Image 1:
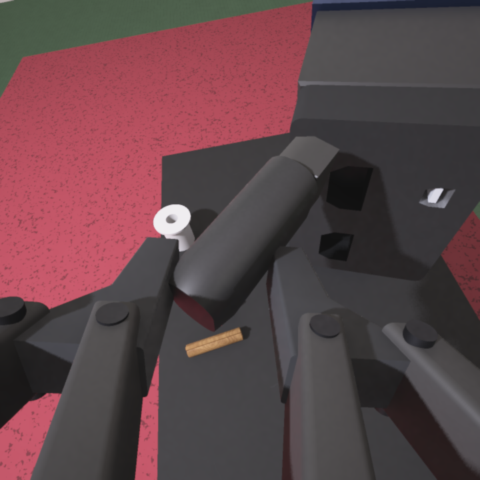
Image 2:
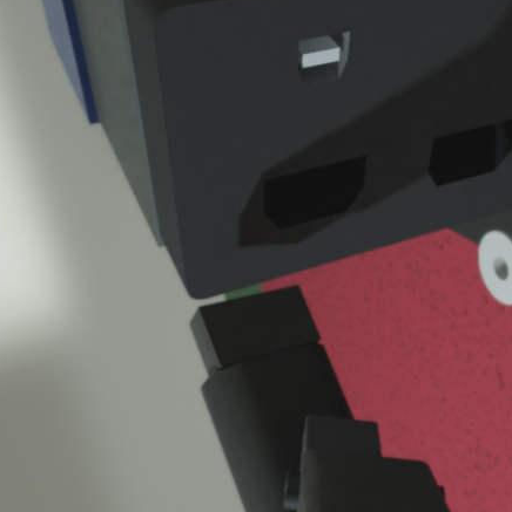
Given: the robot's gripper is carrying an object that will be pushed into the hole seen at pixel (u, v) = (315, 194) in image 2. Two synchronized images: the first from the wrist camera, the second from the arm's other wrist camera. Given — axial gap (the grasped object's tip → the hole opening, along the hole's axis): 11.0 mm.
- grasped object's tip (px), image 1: (309, 164)
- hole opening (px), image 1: (347, 189)
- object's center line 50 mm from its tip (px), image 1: (193, 306)
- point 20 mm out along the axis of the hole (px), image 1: (342, 237)
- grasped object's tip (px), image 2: (240, 308)
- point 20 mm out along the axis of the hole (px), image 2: (364, 265)
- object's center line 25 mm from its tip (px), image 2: (290, 435)
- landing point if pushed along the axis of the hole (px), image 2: (219, 268)
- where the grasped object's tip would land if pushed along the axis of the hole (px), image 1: (314, 139)
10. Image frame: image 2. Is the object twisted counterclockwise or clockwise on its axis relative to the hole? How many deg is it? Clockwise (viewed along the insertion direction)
clockwise, 11°
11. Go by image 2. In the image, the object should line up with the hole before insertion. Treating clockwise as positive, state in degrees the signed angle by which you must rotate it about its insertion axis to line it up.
-11°
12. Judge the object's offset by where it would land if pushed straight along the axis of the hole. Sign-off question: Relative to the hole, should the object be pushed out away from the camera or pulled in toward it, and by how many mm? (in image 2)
In toward the camera, 3.6 mm
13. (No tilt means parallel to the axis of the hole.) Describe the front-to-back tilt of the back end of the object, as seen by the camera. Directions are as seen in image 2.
Leaning away from the camera
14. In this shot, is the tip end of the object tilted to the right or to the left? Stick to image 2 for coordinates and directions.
It's tilted to the right.
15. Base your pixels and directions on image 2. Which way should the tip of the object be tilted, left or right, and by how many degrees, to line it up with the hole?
Left, 8 degrees
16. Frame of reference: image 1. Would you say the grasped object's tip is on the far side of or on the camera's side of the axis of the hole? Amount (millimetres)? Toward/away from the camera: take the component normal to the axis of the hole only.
camera's side, 19.6 mm
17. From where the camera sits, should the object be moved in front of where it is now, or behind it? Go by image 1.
behind
